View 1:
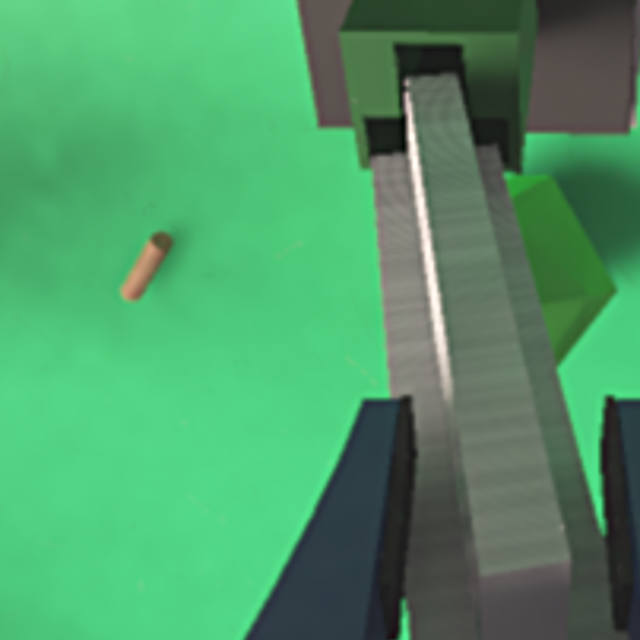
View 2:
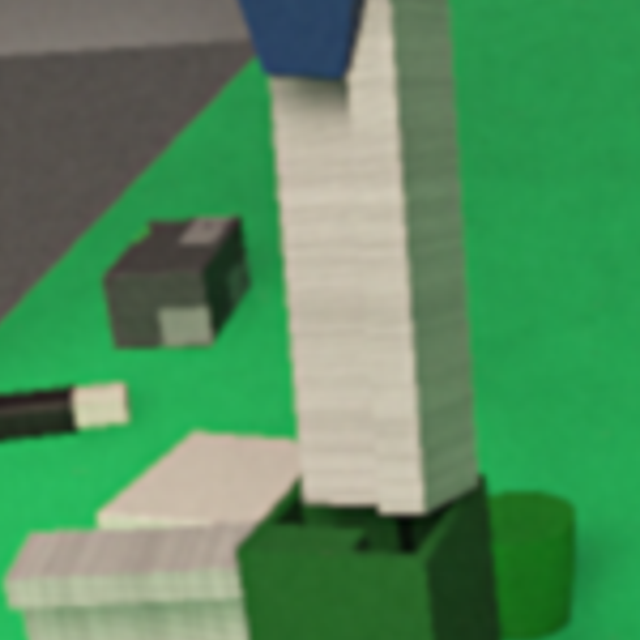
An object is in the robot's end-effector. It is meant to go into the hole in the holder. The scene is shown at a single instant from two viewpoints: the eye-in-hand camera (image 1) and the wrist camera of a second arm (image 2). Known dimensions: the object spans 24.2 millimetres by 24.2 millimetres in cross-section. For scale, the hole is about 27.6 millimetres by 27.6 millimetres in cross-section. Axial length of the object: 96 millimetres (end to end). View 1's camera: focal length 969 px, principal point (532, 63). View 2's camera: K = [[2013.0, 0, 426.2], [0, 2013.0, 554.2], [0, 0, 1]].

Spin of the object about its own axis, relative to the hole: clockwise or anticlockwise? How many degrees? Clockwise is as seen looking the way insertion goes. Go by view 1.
clockwise, 2°
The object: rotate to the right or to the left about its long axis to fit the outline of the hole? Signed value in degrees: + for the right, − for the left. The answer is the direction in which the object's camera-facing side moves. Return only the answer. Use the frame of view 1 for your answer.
-2
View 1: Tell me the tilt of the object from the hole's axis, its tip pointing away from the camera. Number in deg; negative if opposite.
7
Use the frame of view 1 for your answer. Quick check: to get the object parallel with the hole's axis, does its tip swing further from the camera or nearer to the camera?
nearer
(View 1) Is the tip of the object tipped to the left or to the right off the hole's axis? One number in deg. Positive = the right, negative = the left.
-13
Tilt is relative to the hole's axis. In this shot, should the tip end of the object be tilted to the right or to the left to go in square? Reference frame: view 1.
It should be tilted to the right.
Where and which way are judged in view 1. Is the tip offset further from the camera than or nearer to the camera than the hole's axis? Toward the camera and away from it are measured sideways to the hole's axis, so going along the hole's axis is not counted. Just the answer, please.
further
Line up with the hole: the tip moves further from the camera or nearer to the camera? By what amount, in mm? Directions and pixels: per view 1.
nearer, 3.8 mm
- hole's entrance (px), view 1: (434, 105)
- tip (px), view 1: (433, 131)
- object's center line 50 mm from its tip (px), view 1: (467, 322)
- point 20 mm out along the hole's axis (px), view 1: (418, 174)
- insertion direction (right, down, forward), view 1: [0.06, -0.56, 0.83]
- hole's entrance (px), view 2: (363, 511)
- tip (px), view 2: (383, 497)
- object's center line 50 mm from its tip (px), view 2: (361, 188)
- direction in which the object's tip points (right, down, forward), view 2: [0.07, 0.98, 0.21]
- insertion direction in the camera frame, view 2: [0.10, 0.89, 0.45]
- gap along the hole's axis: 2.8 mm
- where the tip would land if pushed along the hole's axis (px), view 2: (385, 512)
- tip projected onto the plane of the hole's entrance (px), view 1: (435, 122)
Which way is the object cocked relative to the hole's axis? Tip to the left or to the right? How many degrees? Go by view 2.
left, 3°
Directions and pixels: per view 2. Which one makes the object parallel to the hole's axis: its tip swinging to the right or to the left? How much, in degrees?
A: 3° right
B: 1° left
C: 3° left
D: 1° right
A
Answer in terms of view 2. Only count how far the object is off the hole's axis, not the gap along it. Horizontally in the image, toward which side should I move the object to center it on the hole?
The left.
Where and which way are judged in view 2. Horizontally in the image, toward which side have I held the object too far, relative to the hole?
The right.
